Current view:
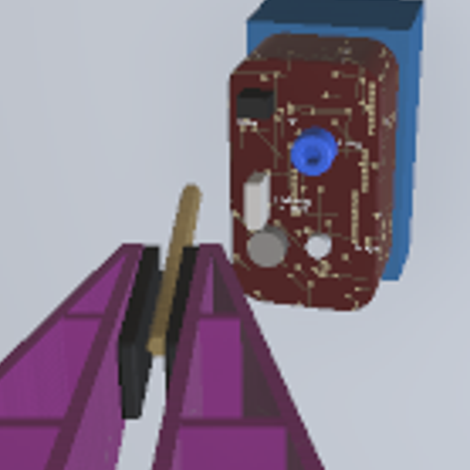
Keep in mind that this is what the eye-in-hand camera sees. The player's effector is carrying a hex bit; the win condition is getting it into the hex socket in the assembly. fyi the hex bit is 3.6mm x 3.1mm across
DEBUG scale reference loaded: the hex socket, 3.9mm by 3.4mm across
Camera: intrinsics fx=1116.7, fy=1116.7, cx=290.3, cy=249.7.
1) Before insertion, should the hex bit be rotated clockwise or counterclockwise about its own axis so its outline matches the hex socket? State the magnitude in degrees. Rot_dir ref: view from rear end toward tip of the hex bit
Can't tell exactly from this view: somewhere between 40° clockwise and 5° counterclockwise. I'd look again from closer, or from another side.
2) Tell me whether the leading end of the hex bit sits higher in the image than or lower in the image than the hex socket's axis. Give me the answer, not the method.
Higher
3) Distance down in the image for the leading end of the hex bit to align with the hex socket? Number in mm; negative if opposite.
+2.7
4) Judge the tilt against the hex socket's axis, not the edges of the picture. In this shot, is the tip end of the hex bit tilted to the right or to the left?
It's tilted to the left.
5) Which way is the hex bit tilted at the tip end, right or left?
Left
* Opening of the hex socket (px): [310, 156]
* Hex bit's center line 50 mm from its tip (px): [160, 340]
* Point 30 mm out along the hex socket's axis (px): [271, 216]
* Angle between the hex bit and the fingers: 0°
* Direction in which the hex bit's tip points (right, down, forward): [0.00, -0.43, 0.90]
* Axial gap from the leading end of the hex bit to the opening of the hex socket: 29.3 mm
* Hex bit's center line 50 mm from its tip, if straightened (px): [72, 333]
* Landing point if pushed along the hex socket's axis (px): [239, 137]
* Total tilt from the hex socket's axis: 14°
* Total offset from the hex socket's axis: 14.4 mm
